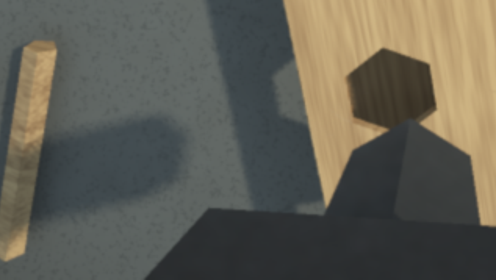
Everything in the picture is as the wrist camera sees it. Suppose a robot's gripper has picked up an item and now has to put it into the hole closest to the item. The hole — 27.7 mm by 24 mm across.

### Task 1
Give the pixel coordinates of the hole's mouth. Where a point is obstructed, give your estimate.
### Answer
[390, 93]

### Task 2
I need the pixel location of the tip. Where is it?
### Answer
[410, 188]

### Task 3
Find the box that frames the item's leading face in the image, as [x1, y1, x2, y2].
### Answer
[352, 122, 471, 255]

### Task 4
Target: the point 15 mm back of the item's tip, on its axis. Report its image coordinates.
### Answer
[406, 224]

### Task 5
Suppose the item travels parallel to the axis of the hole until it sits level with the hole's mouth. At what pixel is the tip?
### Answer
[399, 83]

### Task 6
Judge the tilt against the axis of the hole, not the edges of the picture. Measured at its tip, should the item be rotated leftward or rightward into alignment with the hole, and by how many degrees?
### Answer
Leftward, 5.9°

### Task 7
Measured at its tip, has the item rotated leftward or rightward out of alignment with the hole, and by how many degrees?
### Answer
Rightward, 5.9°

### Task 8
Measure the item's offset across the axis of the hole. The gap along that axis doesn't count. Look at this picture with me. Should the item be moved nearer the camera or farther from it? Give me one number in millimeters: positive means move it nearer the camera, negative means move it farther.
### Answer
-2.7 mm

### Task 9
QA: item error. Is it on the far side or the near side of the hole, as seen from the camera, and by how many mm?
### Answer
Near side, 2.7 mm

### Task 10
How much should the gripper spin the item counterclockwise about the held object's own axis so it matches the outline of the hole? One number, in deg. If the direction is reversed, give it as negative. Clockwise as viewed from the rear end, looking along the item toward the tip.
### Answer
+9.0

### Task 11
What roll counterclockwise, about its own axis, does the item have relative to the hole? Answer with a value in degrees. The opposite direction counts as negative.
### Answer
-9.0

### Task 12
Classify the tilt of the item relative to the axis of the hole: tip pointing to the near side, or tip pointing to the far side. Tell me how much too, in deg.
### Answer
13.9° to the far side

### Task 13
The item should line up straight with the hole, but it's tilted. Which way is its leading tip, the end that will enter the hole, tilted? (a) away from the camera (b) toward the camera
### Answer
a
